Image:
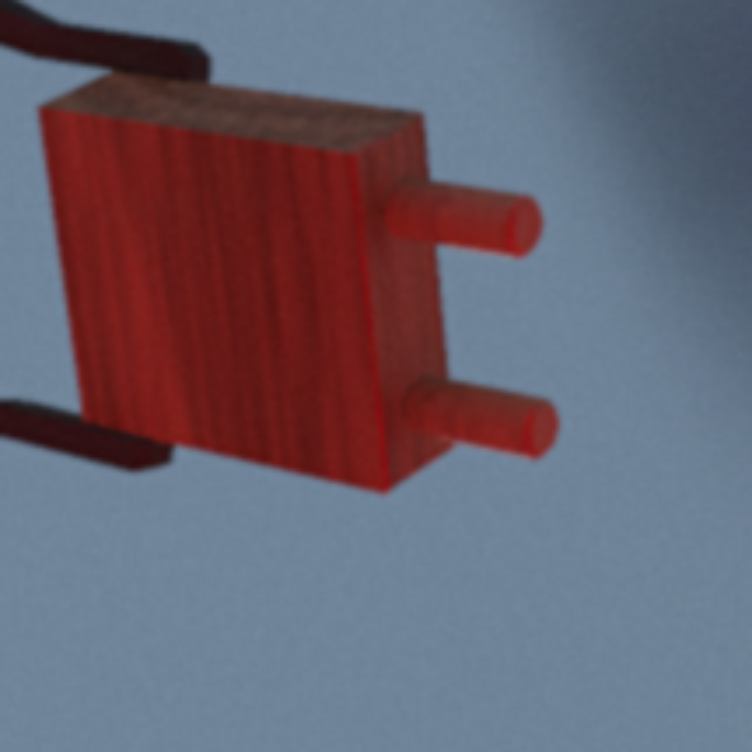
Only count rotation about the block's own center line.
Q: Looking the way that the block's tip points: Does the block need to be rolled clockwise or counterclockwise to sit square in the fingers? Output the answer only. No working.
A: Counterclockwise
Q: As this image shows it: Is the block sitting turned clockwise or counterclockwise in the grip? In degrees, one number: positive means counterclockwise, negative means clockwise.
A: 18
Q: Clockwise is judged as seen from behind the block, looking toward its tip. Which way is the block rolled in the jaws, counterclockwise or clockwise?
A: Clockwise
